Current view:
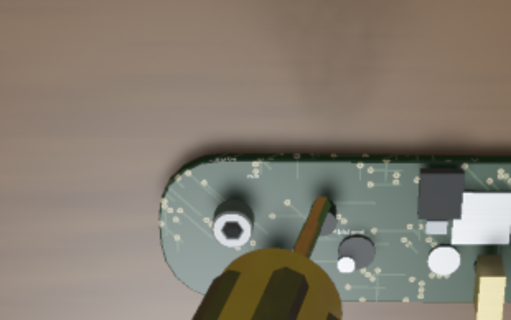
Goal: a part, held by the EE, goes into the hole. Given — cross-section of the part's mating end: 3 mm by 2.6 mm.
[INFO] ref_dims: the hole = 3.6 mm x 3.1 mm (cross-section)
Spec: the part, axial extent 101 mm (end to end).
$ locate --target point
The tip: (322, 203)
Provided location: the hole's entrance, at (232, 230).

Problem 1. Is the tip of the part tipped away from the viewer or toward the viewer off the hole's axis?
away

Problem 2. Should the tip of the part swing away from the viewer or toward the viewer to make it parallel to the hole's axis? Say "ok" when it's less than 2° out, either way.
toward

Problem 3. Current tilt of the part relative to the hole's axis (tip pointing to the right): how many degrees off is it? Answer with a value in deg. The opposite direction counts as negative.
9

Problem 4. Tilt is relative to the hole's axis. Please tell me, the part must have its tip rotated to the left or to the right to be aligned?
To the left.

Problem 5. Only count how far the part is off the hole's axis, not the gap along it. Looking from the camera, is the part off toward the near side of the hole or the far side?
Near side

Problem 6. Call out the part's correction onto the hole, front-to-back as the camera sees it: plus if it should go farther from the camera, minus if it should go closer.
+10.3 mm

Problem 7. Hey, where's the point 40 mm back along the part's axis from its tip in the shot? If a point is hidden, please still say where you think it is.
(275, 313)

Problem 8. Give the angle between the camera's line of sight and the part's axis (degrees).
24°

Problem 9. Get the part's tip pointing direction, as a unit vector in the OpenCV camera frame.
[0.15, -0.53, 0.83]

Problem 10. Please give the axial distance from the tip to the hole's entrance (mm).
6.9 mm

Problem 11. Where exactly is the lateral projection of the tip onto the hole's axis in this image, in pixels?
(229, 250)
